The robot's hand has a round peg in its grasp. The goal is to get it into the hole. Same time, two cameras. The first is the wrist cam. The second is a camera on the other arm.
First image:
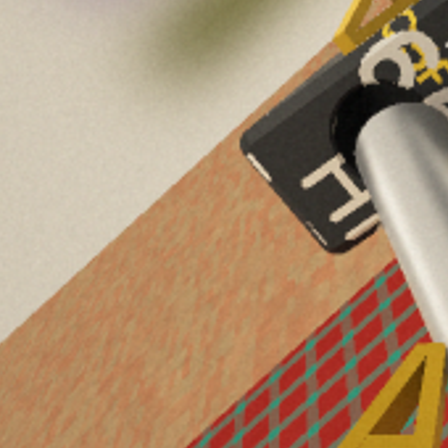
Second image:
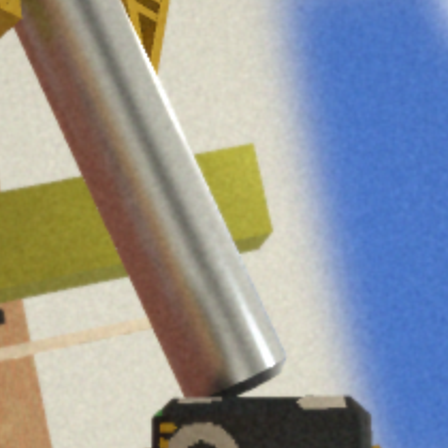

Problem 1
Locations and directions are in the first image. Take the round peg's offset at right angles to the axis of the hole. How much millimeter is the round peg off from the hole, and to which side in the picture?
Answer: 4.0 mm to the right
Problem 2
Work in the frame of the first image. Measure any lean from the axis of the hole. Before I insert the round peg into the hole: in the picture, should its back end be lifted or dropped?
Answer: Lifted
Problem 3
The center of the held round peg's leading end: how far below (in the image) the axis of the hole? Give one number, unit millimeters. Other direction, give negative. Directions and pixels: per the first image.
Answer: 0.4
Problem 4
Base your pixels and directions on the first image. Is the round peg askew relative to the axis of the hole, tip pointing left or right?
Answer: Left
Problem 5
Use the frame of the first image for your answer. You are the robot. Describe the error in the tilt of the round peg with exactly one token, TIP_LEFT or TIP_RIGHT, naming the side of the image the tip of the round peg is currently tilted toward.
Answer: TIP_LEFT
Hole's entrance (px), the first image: (384, 133)
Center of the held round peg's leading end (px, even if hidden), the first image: (403, 142)
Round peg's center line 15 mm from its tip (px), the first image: (426, 187)
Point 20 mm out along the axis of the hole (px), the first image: (357, 171)
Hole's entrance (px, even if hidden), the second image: (259, 415)
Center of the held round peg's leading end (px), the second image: (242, 390)
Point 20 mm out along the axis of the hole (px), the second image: (258, 294)
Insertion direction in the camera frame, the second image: [0.01, 0.96, -0.27]
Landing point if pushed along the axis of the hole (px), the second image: (242, 414)
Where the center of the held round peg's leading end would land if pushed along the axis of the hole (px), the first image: (407, 136)
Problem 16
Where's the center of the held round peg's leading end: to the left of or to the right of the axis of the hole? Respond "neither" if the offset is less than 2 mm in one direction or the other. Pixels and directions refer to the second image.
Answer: Left
